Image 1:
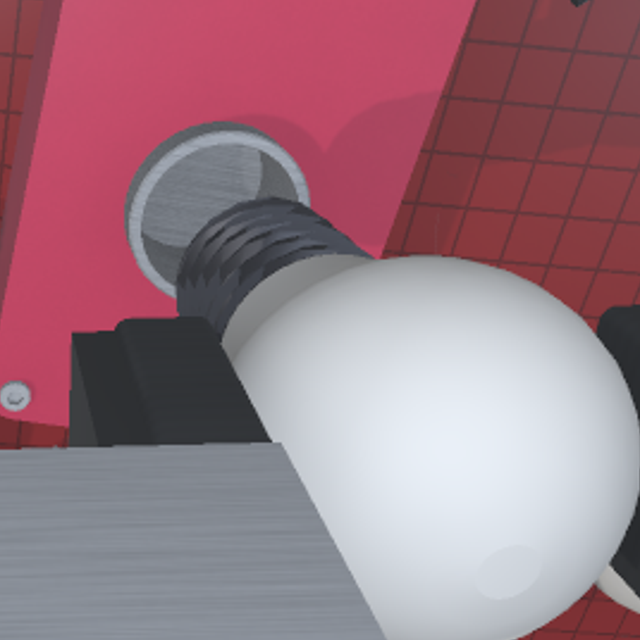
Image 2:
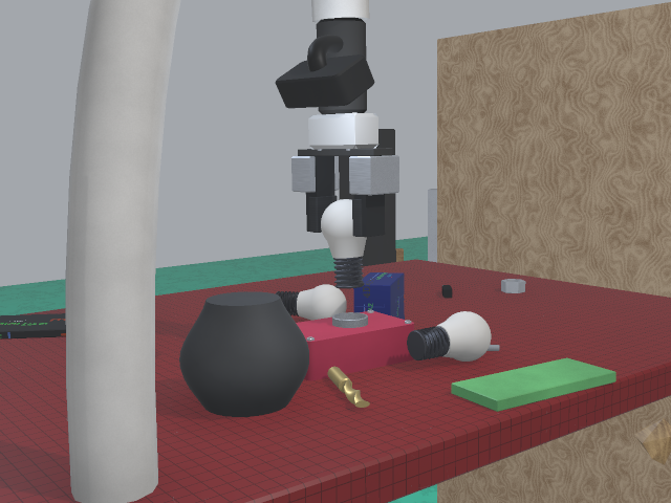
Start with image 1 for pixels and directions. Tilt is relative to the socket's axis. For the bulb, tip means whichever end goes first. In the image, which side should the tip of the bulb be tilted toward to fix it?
Right

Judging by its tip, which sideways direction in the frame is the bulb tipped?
Left
